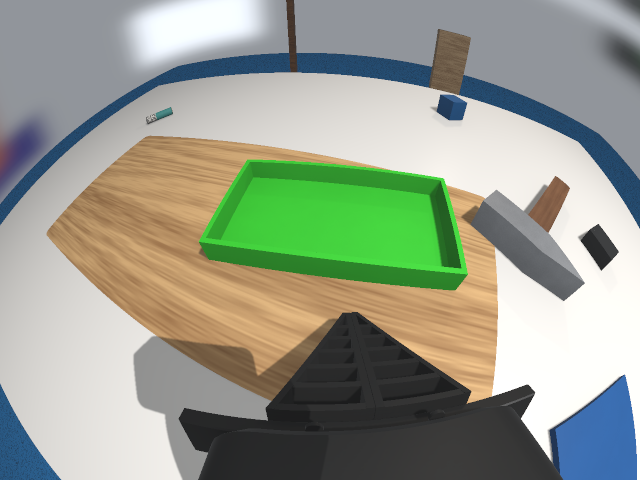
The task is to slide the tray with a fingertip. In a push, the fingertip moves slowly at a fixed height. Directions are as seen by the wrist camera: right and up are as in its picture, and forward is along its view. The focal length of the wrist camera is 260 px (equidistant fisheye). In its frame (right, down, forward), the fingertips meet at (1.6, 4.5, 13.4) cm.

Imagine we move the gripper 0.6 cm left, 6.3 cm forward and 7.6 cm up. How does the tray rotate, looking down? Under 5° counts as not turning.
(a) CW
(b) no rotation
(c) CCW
b

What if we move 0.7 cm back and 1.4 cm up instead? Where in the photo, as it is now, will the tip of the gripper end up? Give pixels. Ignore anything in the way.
(352, 302)

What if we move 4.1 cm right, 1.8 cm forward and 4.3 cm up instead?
(413, 243)

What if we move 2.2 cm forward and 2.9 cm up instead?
(346, 266)
